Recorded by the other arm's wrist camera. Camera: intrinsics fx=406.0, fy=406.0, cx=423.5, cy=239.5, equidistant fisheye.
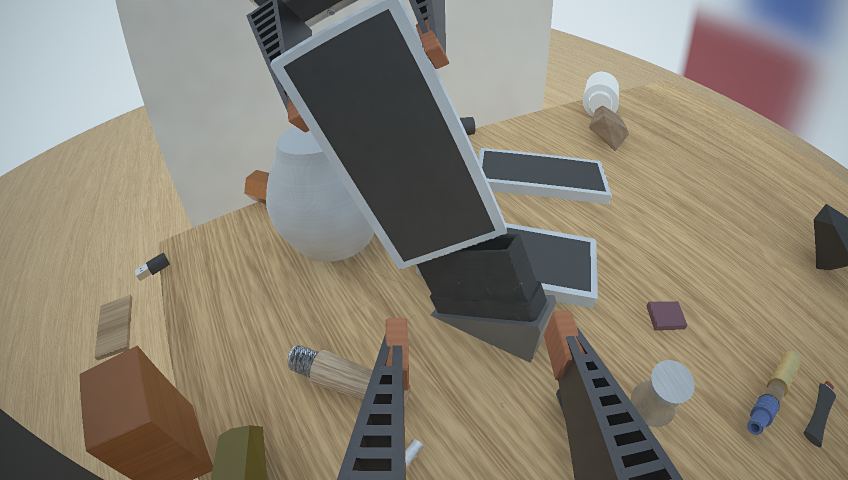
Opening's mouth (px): (461, 244)
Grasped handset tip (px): (452, 248)
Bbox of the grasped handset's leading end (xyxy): [402, 226, 505, 269]
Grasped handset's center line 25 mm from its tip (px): (431, 210)
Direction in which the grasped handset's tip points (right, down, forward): [0.43, 0.74, 0.52]
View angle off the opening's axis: 64.1°
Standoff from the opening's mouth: 2.7 mm
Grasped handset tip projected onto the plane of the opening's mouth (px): (454, 252)
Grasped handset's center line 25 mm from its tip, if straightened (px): (432, 206)
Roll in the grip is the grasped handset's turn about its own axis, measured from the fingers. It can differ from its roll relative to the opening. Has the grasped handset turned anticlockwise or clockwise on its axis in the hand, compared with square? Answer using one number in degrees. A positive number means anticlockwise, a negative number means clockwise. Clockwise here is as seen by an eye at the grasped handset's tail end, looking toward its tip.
0.0
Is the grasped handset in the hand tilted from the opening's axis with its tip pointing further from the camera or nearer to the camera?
Further
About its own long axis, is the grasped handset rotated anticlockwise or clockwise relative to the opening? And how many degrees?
29.7° anticlockwise
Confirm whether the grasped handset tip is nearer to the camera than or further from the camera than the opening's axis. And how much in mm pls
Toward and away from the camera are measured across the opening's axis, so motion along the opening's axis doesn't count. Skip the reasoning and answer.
5.5 mm nearer
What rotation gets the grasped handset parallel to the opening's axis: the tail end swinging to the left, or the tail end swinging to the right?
Right
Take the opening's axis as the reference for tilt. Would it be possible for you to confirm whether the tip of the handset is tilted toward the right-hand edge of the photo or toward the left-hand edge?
It is tilted toward the right-hand edge.
